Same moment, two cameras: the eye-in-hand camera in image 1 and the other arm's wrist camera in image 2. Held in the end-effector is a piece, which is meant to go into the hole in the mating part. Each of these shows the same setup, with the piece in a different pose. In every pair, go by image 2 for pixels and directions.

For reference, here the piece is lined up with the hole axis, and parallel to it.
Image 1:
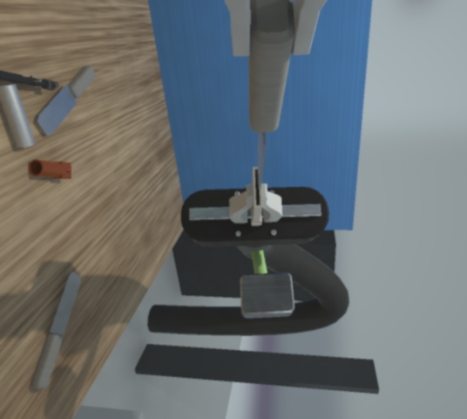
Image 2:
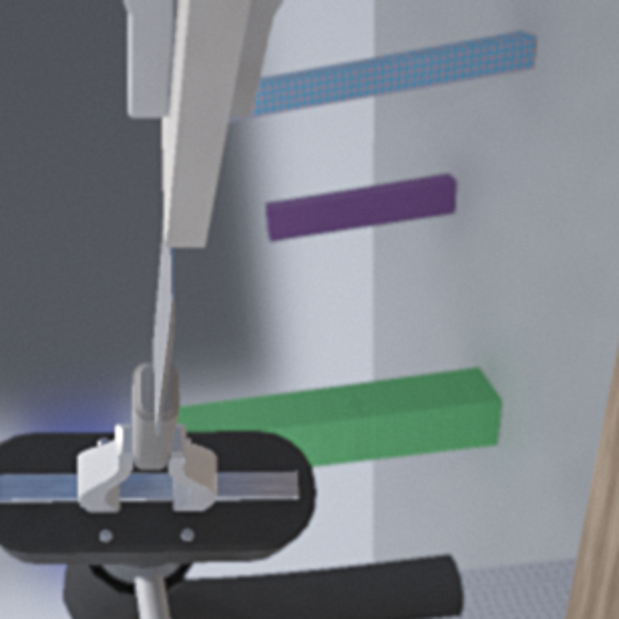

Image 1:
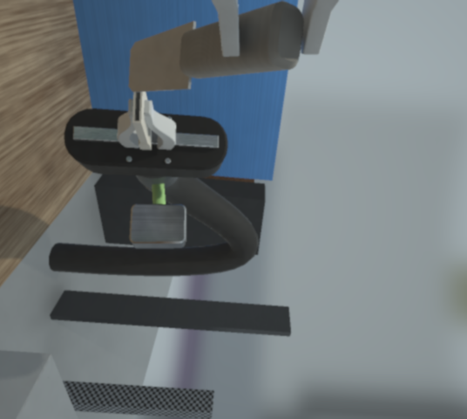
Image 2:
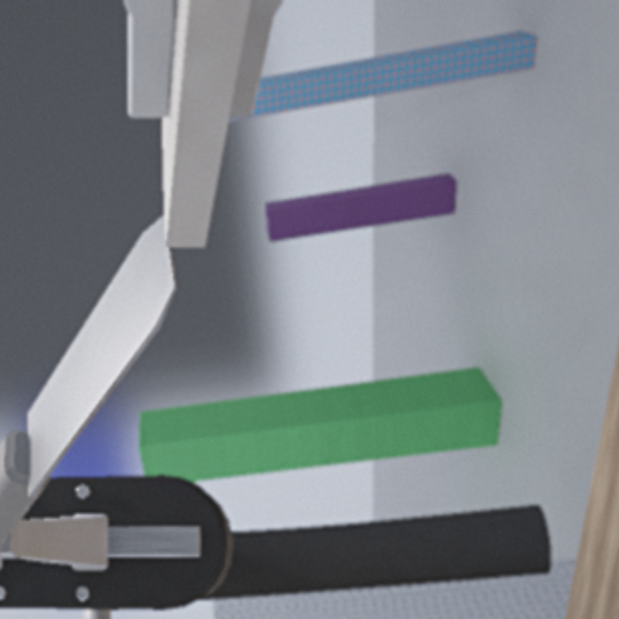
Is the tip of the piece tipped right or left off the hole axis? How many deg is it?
right, 24 degrees

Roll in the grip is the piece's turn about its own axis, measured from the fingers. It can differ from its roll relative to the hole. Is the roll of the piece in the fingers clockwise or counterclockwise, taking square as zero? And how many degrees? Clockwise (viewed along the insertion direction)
clockwise, 11 degrees

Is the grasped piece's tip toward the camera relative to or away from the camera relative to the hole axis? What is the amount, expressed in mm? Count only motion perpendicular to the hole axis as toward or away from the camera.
away, 4.0 mm
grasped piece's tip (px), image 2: (170, 250)
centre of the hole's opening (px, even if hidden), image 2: (182, 153)

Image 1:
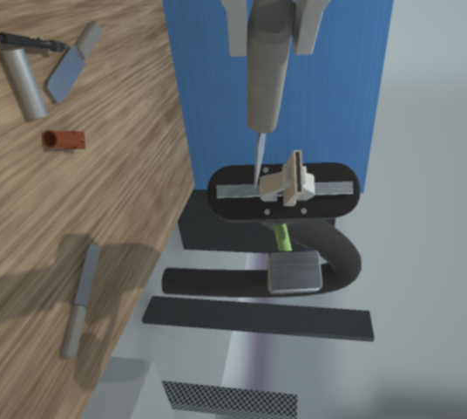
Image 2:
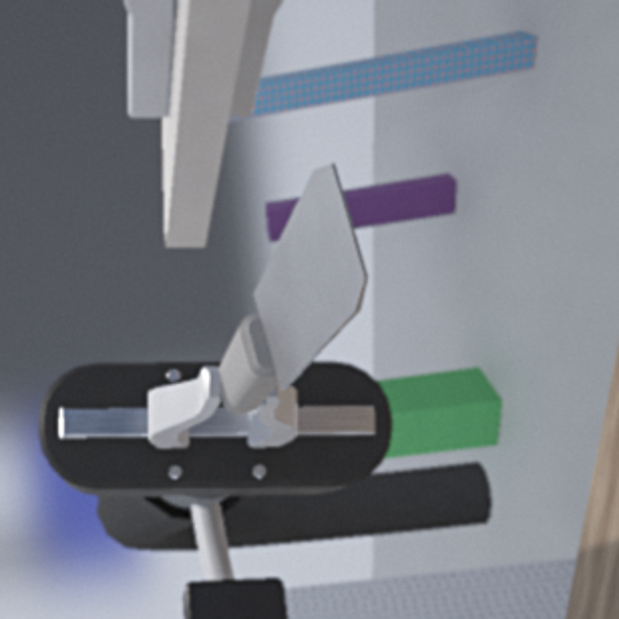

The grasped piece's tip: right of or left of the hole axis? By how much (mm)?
right, 27.7 mm

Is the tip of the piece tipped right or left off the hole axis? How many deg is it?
right, 2 degrees

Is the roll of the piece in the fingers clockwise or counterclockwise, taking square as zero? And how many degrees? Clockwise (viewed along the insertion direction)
clockwise, 14 degrees
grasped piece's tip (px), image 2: (349, 220)
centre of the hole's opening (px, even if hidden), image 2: (182, 153)

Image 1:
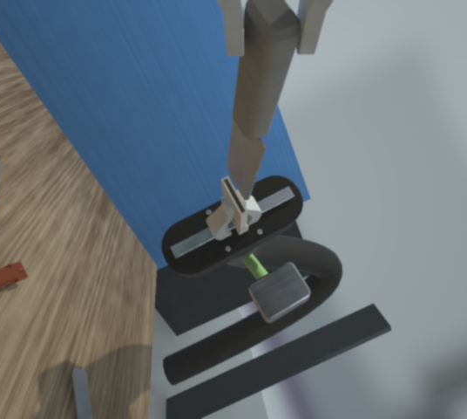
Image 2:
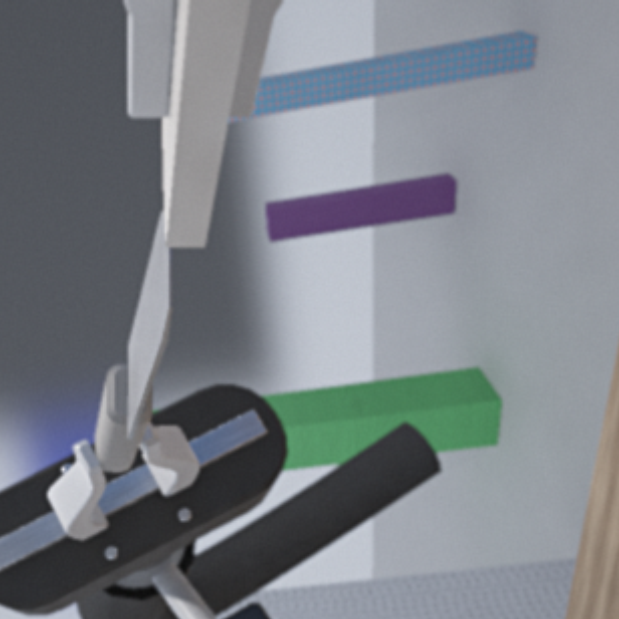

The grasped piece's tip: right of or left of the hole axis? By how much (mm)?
left, 0.2 mm

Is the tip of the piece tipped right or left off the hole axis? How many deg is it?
right, 5 degrees

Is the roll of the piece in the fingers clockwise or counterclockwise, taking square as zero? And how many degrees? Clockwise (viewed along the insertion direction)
counterclockwise, 28 degrees

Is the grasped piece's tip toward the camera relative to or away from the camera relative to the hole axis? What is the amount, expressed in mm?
toward, 2.7 mm
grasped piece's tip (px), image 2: (170, 255)
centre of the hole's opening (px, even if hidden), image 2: (182, 153)

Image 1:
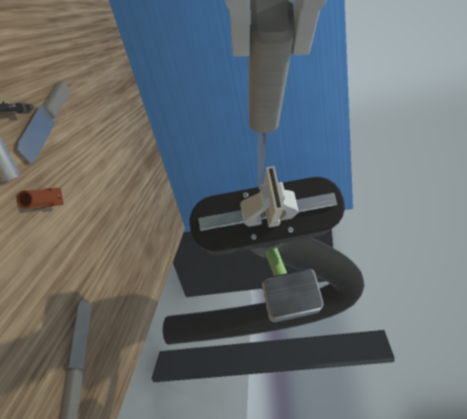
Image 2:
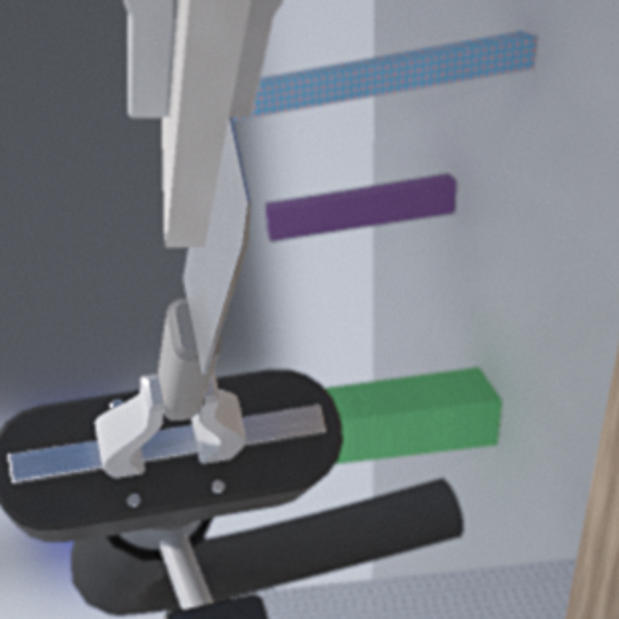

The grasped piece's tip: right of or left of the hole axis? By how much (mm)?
right, 8.2 mm

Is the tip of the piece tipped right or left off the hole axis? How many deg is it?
right, 1 degree

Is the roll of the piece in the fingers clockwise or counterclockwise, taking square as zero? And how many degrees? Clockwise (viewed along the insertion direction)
0 degrees

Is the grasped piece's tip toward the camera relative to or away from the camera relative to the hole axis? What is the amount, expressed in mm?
away, 10.0 mm
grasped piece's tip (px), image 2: (237, 147)
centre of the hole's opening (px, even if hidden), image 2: (182, 153)

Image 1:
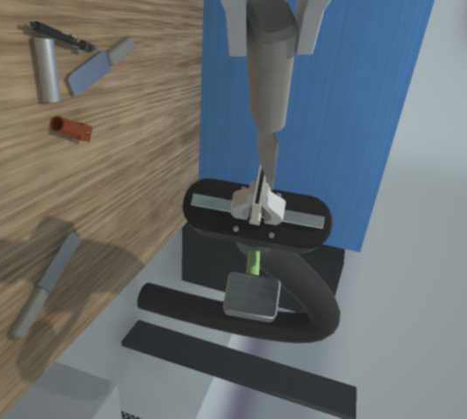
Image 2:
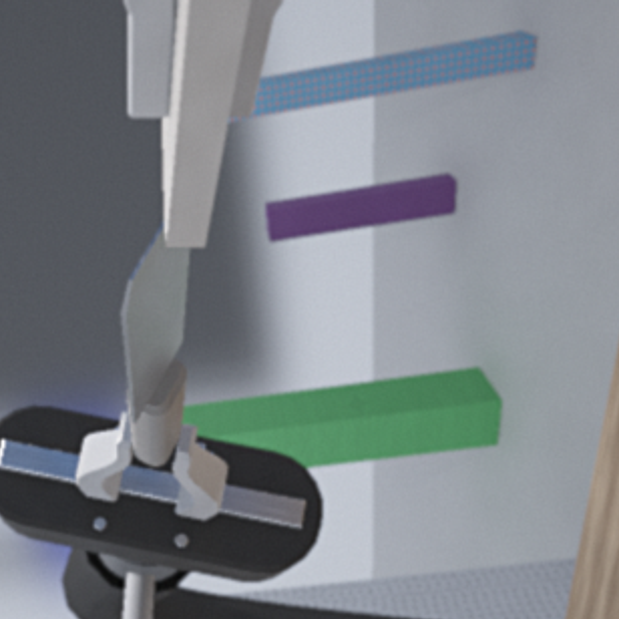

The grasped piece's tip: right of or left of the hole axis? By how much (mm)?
left, 2.7 mm

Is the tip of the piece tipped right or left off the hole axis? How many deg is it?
left, 2 degrees

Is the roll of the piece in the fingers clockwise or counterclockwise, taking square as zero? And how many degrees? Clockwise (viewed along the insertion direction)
counterclockwise, 17 degrees

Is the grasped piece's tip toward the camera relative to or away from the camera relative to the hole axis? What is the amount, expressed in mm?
toward, 0.3 mm
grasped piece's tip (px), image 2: (157, 234)
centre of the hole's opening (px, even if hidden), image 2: (182, 153)
